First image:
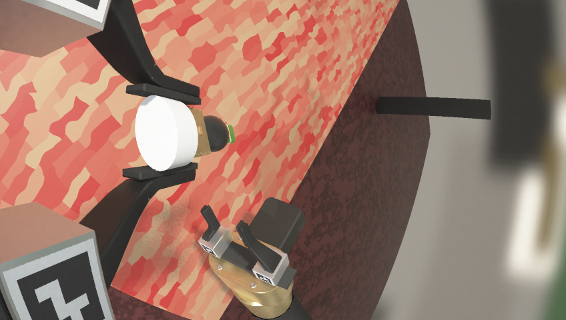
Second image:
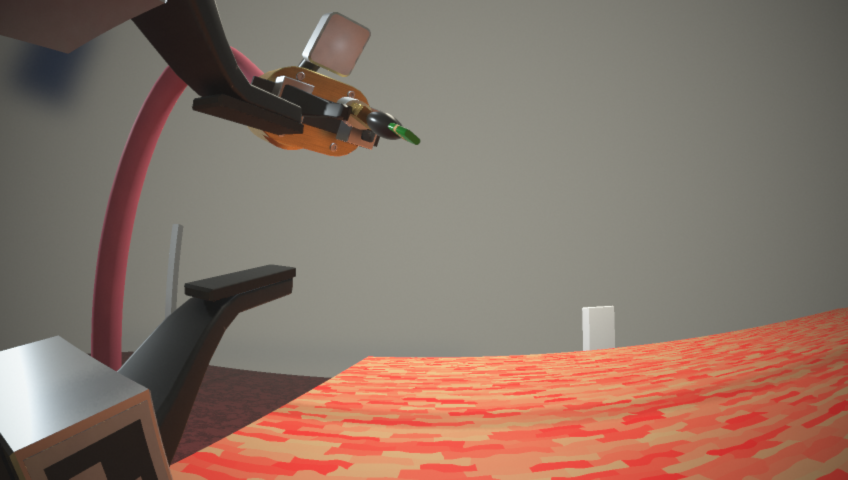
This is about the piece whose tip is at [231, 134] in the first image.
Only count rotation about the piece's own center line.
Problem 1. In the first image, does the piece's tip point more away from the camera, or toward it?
Away
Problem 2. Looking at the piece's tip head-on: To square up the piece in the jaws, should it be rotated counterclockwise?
Yes
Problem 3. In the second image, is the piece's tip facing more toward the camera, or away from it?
Toward
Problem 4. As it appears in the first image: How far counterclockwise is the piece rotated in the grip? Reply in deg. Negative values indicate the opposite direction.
16.6
